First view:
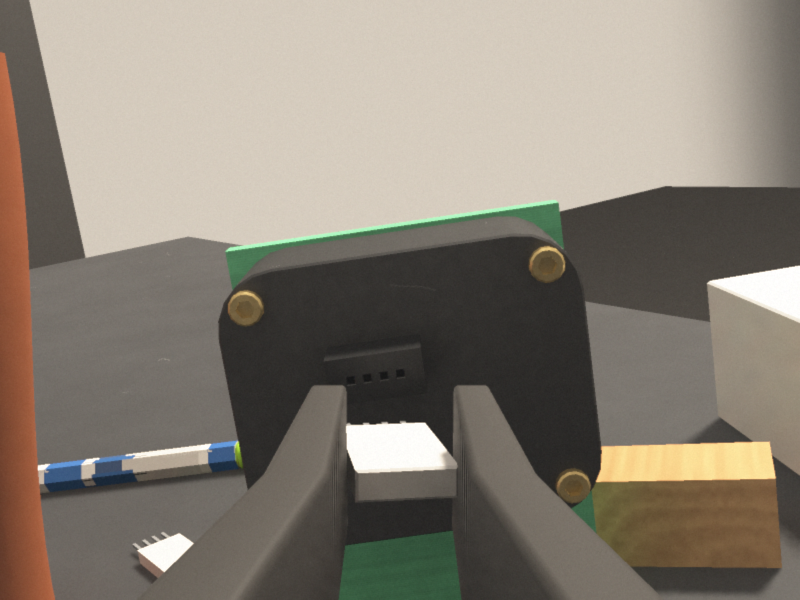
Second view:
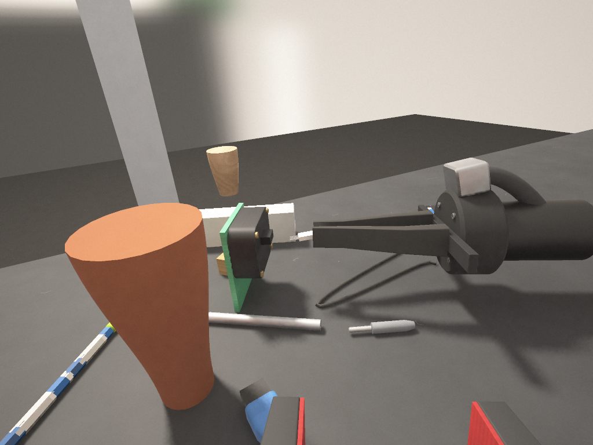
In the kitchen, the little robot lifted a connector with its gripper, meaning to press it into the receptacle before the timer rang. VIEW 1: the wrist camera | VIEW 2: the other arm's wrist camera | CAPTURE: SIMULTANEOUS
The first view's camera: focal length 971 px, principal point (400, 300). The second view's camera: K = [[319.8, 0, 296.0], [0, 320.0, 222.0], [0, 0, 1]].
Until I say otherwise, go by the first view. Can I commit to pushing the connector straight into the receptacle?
No. Tilt the connector's rear end 7 deg left and 8 deg away from the camera, pivoting on its tip. Twist it 8 deg counterclockwise, as seen from its rear end. Shift the connector 2.2 mm towards the camera. Then slide it straight in.
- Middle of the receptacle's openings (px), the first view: (375, 377)
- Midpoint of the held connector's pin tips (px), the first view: (375, 425)
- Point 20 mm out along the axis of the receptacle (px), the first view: (371, 420)
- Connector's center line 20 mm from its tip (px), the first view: (394, 461)
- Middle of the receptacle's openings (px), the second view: (271, 236)
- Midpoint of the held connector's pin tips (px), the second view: (289, 238)
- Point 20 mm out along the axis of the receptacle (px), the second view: (294, 236)
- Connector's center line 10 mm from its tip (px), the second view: (301, 236)
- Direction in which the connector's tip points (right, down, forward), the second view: [-0.98, 0.18, 0.01]
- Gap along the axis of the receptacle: 15.6 mm
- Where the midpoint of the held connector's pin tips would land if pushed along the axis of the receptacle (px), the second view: (272, 239)
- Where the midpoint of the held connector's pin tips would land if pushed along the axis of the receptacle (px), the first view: (377, 391)

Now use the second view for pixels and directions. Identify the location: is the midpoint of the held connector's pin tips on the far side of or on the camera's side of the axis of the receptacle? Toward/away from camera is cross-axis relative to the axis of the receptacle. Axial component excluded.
Far side

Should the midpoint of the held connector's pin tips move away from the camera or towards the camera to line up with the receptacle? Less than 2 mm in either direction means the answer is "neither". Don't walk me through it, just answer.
neither

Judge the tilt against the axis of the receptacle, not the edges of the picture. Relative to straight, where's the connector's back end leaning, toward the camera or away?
It's leaning away from the camera.

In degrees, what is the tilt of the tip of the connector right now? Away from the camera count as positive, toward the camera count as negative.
-5°

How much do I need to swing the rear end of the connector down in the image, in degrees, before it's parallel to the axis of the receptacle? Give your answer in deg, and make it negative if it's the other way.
10
